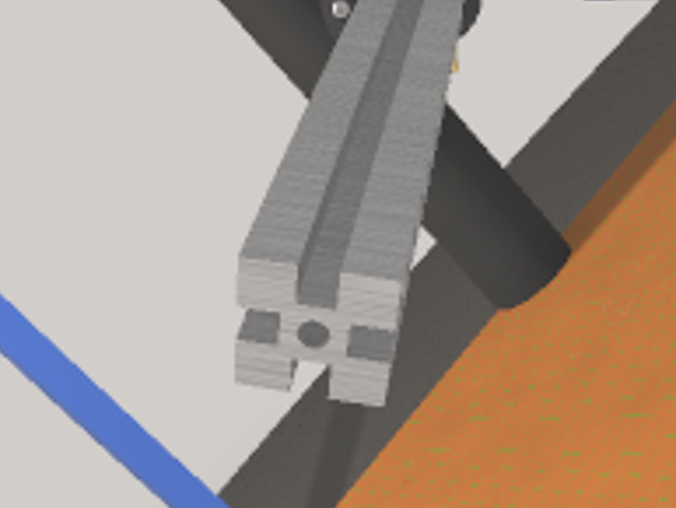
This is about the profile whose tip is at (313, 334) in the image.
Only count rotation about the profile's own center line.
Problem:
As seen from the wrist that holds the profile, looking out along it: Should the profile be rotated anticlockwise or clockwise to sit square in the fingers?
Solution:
Clockwise
